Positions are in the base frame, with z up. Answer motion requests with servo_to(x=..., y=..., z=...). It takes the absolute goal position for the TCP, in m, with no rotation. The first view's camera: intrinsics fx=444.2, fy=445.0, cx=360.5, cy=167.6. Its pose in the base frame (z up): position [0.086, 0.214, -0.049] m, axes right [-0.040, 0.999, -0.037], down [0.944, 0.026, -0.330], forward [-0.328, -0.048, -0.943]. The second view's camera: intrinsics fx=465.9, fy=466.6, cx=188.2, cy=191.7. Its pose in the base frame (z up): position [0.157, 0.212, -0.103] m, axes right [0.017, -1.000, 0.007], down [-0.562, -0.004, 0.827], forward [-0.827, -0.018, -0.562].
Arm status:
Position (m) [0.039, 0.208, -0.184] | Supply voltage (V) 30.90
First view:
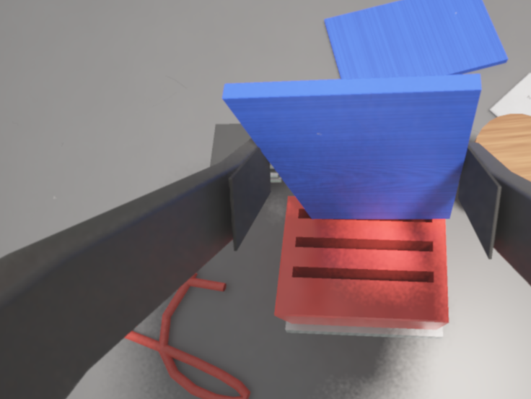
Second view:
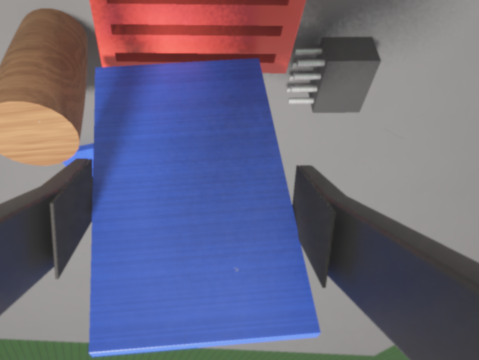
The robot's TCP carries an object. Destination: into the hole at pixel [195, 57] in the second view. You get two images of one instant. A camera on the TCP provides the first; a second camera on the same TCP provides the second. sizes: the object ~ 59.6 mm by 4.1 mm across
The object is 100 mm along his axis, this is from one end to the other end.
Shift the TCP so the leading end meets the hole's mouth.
servo_to(x=0.038, y=0.201, z=-0.190)

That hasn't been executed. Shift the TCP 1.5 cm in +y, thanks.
servo_to(x=0.039, y=0.223, z=-0.184)
